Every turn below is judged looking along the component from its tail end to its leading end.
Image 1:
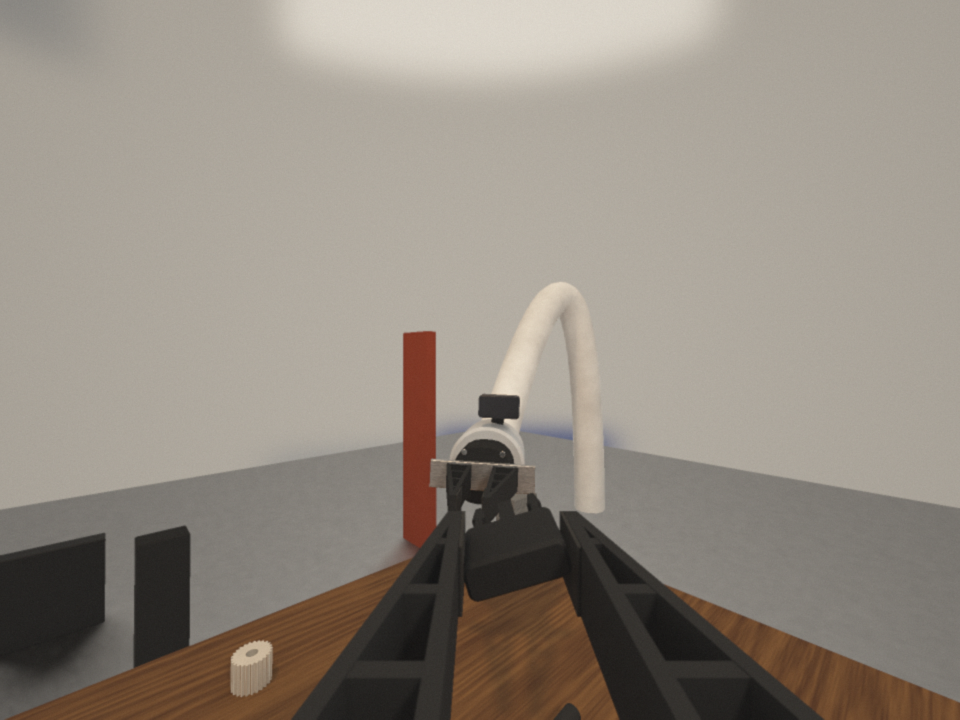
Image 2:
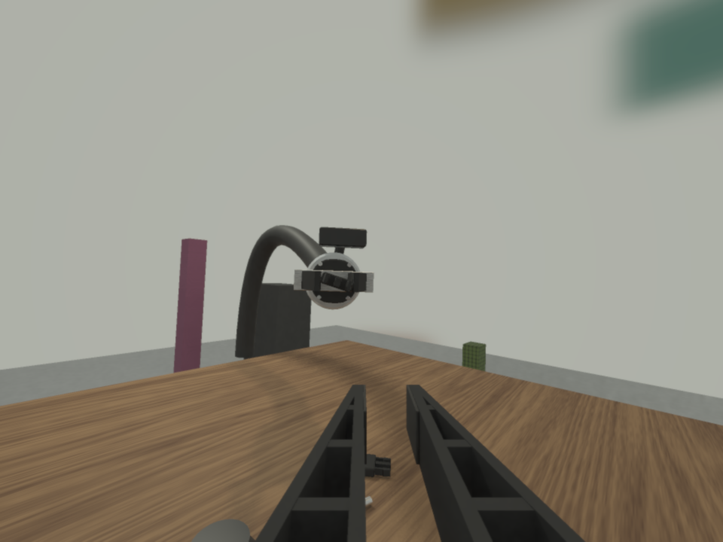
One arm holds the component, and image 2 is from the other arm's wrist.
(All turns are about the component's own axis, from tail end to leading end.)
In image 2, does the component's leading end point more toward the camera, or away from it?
Toward

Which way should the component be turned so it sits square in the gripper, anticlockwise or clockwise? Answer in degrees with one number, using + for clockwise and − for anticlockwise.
16

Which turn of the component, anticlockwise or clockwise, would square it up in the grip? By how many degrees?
16° clockwise

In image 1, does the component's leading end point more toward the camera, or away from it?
Away
